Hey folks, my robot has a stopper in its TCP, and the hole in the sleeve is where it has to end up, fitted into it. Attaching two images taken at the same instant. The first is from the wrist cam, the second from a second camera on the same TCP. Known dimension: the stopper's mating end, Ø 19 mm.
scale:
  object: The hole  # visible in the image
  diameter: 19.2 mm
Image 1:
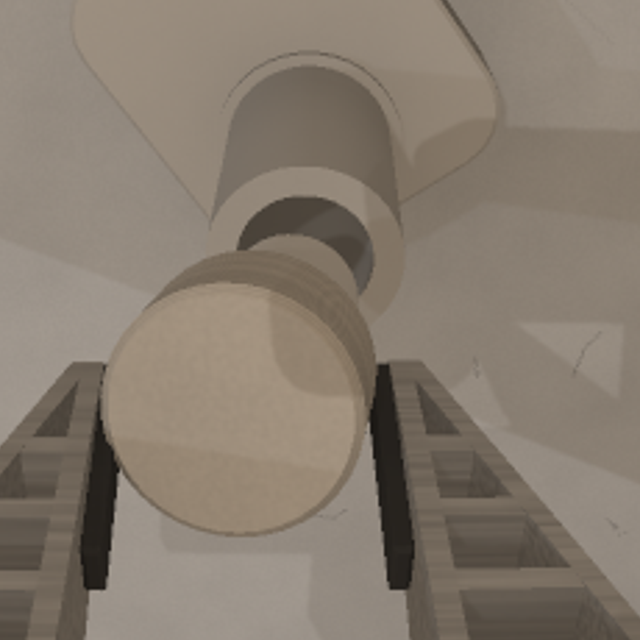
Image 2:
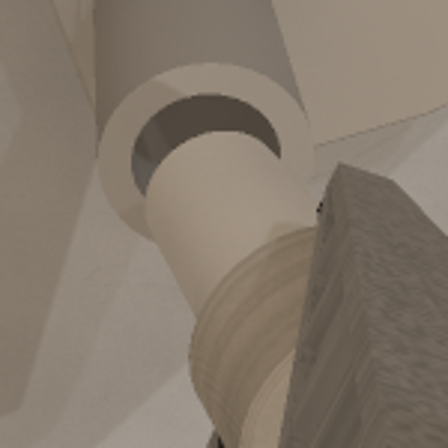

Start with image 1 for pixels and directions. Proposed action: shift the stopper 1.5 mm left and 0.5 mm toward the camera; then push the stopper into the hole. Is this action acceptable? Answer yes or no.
No. That move goes the wrong way. Tilt the stopper's rear end 6° right and 12° away from the camera, pivoting on its tip. Shift the stopper 1.5 mm right and 0.5 mm toward the camera. Then guide it straight in.
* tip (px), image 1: (291,299)
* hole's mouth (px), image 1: (304,259)
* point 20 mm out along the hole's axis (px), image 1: (302,327)
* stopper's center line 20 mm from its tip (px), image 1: (269,341)
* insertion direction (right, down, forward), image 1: [0.07, -0.52, 0.85]
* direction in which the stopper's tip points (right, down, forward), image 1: [0.18, -0.32, 0.93]
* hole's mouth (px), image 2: (206,160)
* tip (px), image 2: (214,196)
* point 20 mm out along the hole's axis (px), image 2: (220,246)
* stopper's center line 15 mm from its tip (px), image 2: (257,259)
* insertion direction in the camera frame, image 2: [-0.12, -0.60, 0.79]
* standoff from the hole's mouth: 11.5 mm
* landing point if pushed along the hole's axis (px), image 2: (206,150)
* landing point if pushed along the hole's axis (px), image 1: (294,262)
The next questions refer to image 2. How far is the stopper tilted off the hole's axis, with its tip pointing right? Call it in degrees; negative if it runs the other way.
-14
